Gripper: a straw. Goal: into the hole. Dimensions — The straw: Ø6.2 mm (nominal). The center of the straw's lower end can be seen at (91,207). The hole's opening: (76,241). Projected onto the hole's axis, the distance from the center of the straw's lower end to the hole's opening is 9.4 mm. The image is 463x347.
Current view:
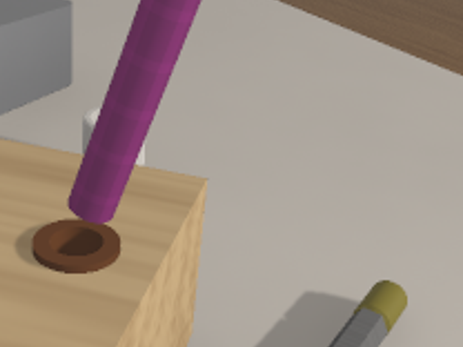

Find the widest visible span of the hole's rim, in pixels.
54 px
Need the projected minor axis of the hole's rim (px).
29 px
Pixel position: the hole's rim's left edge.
(49,241)
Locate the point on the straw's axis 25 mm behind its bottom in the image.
(157,35)
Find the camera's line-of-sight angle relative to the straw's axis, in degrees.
55 degrees
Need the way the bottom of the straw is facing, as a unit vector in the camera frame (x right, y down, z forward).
[-0.36, 0.78, 0.51]
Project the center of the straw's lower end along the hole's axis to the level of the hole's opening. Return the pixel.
(89,268)
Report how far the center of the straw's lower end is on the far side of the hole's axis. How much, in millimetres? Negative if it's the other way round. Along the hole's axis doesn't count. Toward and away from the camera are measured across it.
-6.6
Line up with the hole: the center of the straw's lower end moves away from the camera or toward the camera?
Away
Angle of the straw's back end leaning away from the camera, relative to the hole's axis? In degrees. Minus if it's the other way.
-7
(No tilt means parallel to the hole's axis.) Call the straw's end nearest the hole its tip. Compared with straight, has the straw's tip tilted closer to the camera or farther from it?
Farther from the camera.
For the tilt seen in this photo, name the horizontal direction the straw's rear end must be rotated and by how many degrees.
Left, 16°
